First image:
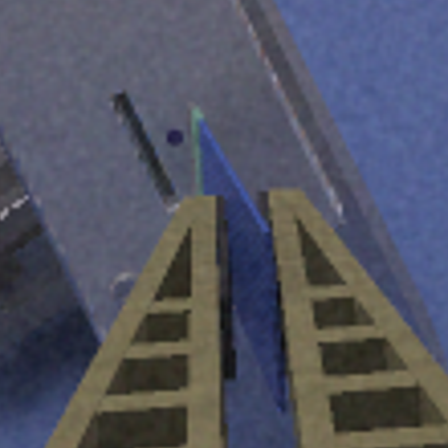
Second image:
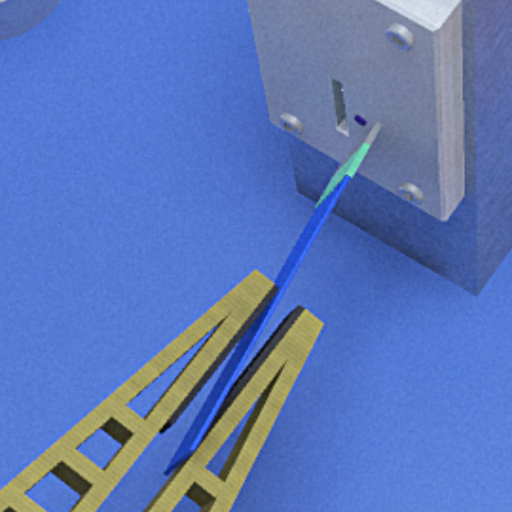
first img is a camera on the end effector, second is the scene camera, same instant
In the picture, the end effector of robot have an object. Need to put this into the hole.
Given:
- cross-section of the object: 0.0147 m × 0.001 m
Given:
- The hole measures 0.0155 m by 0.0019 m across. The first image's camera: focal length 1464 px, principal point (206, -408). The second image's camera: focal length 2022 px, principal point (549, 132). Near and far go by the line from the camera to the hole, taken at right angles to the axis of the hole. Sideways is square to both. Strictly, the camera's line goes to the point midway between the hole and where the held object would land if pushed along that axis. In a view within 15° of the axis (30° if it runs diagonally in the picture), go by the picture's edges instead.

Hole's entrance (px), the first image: (145, 151)
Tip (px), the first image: (195, 163)
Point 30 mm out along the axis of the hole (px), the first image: (143, 261)
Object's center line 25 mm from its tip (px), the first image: (224, 219)
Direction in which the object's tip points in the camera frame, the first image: [-0.13, 0.14, 0.98]
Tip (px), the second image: (362, 141)
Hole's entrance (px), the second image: (338, 106)
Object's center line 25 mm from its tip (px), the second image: (285, 275)
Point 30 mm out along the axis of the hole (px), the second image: (217, 262)
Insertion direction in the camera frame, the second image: [0.53, -0.74, 0.42]
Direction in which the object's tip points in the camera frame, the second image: [0.39, -0.76, 0.52]
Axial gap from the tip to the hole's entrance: 1 mm
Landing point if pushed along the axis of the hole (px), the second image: (367, 134)
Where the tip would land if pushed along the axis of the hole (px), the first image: (195, 159)
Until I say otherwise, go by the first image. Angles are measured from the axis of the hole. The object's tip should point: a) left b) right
b
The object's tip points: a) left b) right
a
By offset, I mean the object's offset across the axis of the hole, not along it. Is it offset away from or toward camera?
Away
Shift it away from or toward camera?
Toward
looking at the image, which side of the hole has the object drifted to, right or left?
right
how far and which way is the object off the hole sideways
6 mm right
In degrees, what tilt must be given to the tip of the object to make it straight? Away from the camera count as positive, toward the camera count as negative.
-8°
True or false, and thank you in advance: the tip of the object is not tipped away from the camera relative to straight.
False
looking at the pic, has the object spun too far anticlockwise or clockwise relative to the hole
clockwise
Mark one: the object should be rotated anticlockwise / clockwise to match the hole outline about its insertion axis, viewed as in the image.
anticlockwise
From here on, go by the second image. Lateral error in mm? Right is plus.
6 mm
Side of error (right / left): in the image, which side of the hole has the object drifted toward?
Right
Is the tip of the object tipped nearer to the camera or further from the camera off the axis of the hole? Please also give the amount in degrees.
8° further
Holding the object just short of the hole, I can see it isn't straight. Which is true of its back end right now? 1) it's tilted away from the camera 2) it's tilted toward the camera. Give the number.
2
